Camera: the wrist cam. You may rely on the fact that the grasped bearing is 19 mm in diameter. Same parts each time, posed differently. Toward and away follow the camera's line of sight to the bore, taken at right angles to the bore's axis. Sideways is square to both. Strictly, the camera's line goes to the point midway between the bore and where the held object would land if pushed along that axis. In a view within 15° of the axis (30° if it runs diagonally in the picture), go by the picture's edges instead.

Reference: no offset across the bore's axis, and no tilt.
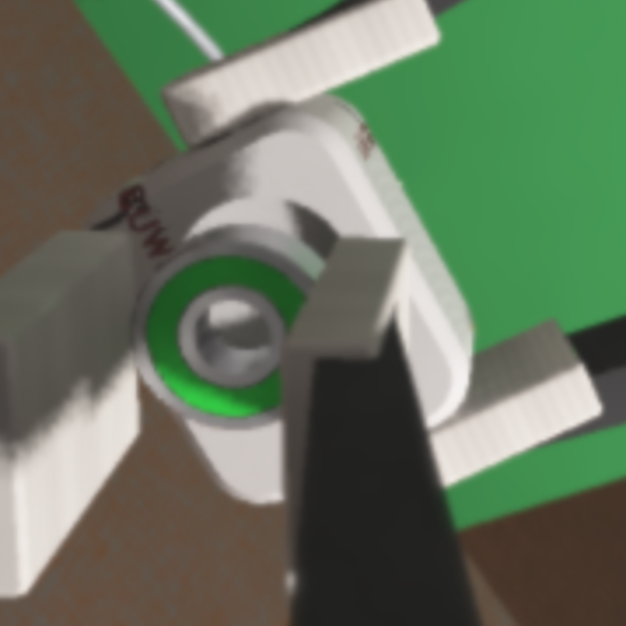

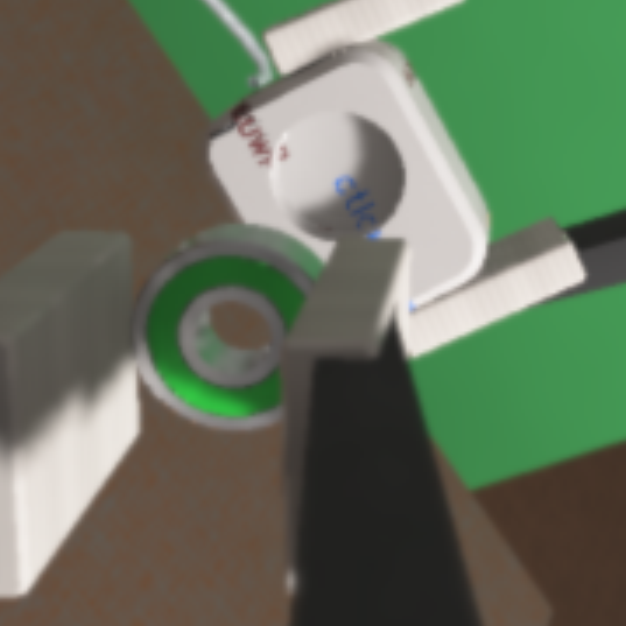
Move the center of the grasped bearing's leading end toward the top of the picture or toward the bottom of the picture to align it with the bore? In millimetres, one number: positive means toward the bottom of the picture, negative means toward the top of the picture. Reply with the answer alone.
0.0

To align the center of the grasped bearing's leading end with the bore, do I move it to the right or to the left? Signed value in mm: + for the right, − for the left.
0.0

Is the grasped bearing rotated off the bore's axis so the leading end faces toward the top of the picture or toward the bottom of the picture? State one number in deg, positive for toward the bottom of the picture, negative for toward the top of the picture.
0.1
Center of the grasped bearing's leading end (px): (246, 316)
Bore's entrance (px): (337, 177)

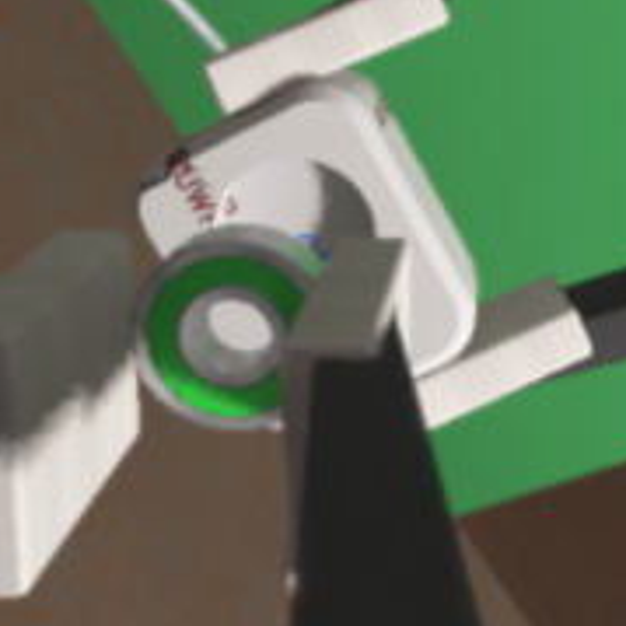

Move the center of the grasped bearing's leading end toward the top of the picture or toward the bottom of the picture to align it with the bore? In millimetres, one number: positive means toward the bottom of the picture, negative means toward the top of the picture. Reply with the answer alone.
-0.1

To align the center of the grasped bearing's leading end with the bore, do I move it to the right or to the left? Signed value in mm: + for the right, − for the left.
0.0

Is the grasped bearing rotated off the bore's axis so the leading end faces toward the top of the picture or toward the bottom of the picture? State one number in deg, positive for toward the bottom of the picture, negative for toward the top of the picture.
0.0
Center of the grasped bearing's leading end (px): (246, 316)
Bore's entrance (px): (295, 237)

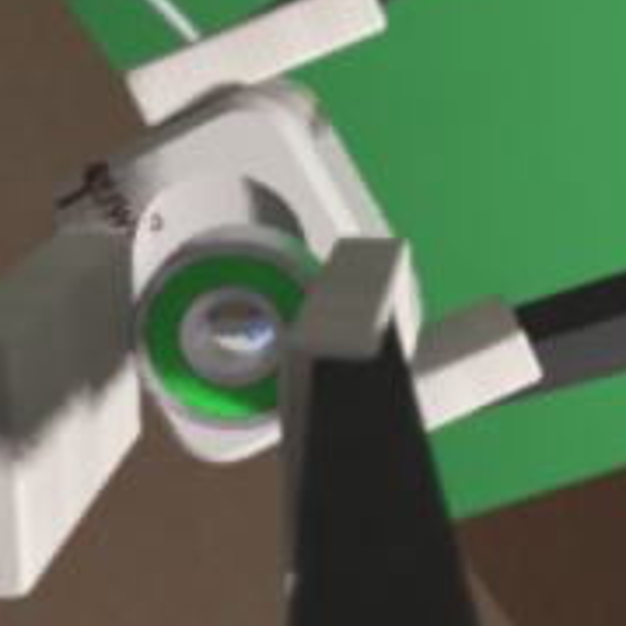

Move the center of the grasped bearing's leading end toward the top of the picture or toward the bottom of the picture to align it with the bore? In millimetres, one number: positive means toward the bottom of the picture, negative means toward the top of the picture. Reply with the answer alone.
-0.6

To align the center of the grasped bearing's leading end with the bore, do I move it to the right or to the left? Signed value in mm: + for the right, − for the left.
-6.6

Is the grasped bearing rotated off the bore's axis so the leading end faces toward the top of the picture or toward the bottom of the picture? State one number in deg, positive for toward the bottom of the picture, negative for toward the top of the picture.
0.7
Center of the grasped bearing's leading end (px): (244, 316)
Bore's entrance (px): (222, 255)

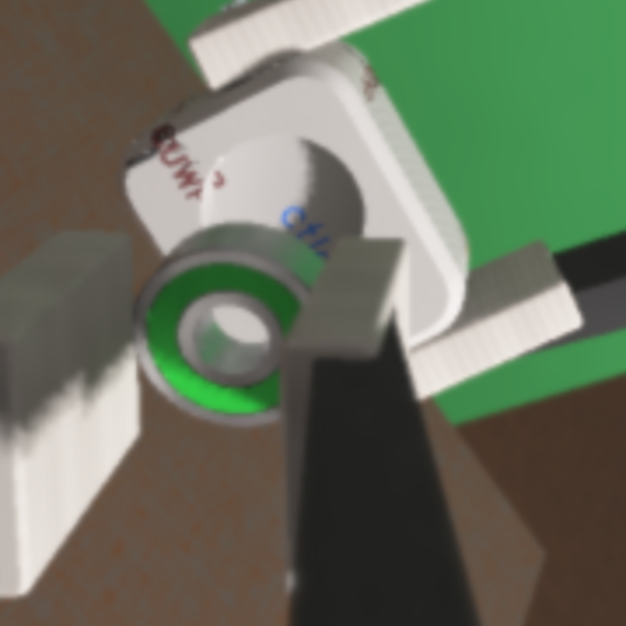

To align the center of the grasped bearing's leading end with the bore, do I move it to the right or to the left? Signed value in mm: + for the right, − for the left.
-1.7

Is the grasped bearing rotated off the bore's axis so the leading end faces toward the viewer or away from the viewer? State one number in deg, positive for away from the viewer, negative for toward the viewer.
-5.2
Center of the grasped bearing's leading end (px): (248, 310)
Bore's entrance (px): (283, 213)

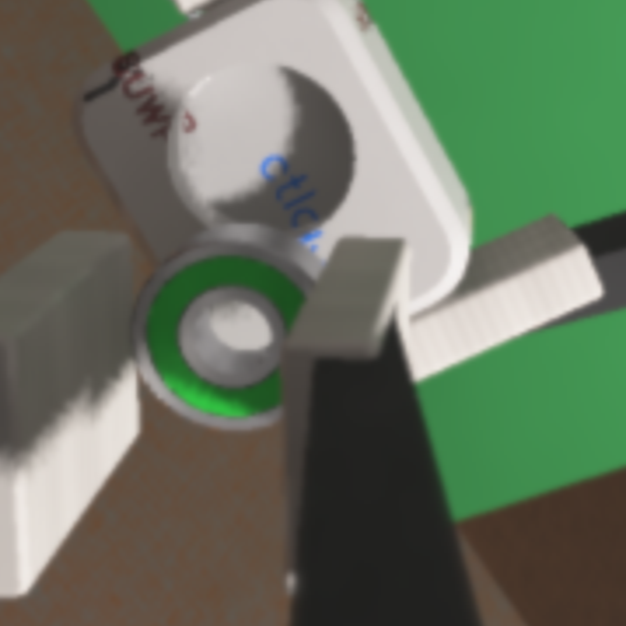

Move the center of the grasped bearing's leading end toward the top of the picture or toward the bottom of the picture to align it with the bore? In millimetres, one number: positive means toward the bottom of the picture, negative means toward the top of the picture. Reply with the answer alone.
-14.1

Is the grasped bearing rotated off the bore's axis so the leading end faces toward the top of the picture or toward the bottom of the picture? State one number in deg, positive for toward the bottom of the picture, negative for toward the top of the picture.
-0.6
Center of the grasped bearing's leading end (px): (246, 316)
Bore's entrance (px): (261, 155)
